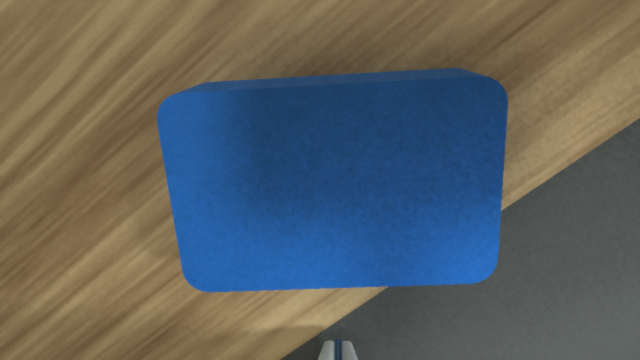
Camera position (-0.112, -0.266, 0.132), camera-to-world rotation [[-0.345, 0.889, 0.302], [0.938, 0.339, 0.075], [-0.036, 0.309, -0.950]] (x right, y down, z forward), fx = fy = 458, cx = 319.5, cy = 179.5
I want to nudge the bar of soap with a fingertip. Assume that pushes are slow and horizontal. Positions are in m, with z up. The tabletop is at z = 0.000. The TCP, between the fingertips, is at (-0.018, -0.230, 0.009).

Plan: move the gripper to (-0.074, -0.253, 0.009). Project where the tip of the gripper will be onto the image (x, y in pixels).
(332, 178)

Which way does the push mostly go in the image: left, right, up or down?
up

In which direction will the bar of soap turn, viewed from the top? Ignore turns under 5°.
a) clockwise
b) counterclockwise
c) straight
c
